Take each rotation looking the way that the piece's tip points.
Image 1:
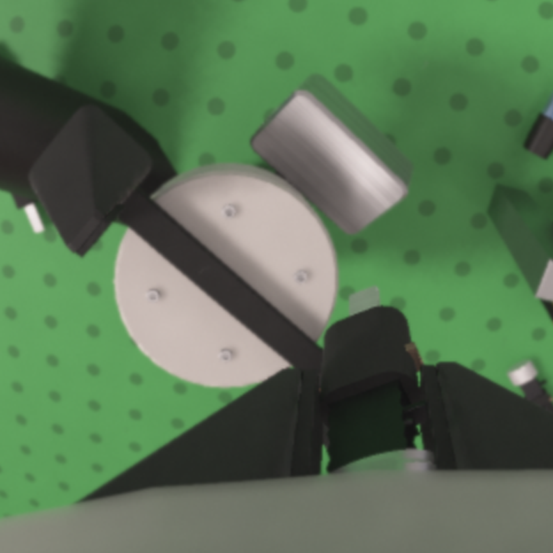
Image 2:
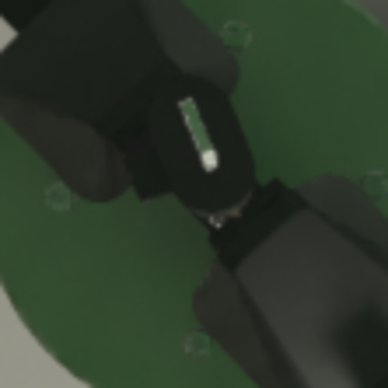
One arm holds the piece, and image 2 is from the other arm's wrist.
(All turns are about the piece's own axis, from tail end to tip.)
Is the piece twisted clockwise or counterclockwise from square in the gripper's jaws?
counterclockwise
